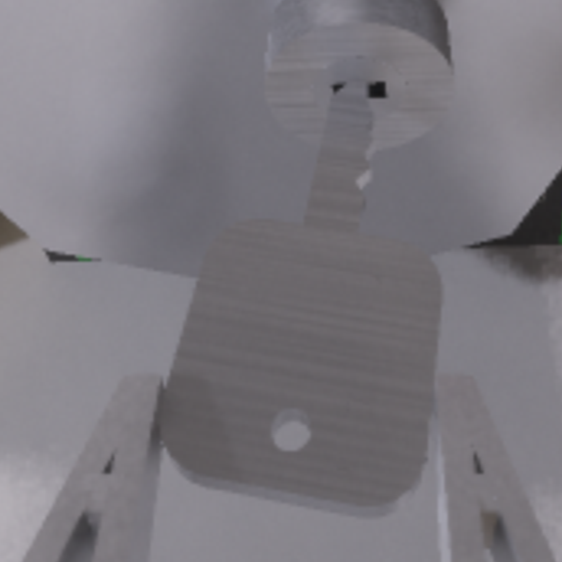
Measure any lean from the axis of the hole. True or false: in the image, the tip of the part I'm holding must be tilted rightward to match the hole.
False
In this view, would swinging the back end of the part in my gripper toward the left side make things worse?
Yes
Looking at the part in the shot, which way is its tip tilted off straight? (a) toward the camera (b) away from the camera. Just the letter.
a
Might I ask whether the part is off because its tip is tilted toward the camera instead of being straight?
Yes
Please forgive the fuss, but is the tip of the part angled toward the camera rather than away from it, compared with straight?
Yes
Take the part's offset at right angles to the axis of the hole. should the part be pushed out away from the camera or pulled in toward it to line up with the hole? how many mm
pushed out away from the camera, 1.3 mm
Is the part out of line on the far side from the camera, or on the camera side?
On the camera side, 1.3 mm.
